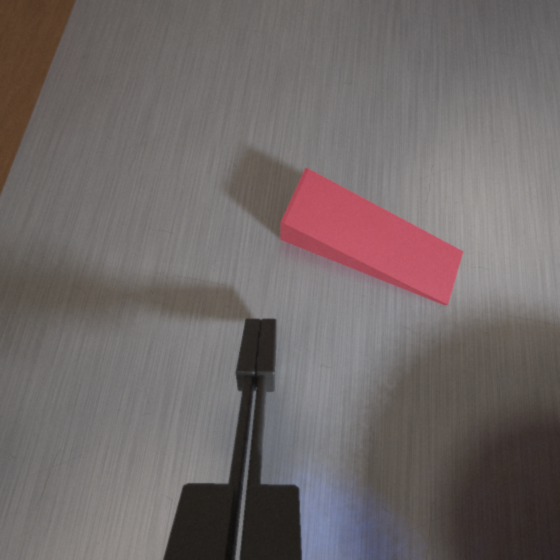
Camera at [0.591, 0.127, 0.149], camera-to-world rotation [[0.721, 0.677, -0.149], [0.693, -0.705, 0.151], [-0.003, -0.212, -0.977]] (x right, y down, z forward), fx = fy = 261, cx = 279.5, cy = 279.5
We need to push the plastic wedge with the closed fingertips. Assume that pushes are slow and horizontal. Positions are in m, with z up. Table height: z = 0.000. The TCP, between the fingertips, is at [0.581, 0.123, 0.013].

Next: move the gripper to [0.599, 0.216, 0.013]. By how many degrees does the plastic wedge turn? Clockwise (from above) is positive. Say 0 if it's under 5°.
-33

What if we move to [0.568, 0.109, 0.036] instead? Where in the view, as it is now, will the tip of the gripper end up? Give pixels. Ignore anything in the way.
[213, 329]

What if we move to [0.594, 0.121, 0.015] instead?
[276, 349]
